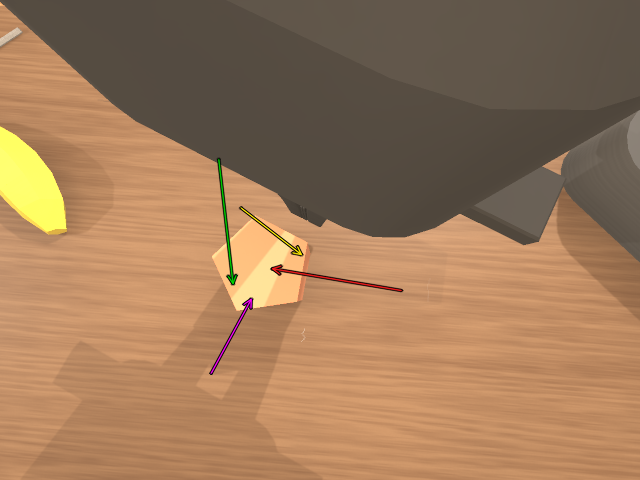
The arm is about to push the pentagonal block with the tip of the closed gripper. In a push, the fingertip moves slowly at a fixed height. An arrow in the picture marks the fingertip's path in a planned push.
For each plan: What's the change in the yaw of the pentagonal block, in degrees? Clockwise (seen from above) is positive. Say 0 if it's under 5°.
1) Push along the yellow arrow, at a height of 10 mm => 61
